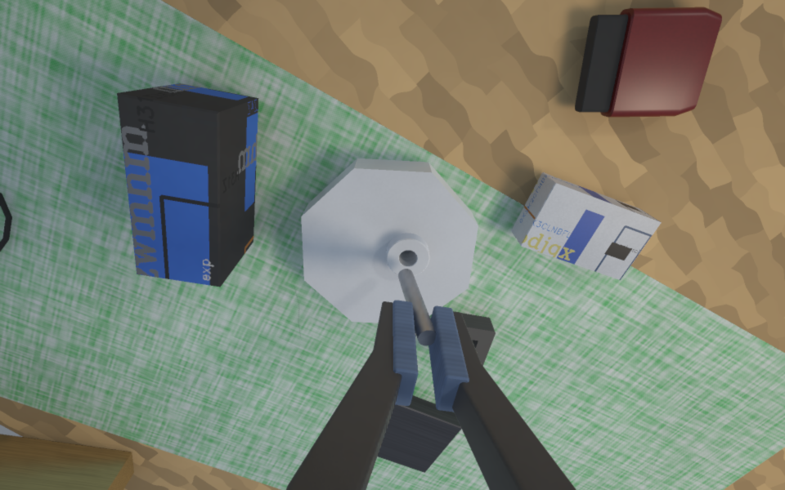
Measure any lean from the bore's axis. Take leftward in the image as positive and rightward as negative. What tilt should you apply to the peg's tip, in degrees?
-9°
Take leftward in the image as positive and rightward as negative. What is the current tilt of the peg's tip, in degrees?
9°
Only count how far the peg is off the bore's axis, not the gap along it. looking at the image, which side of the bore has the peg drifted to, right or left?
left
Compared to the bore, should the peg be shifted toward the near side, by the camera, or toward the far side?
Toward the near side, 4 mm.
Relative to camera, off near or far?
Far
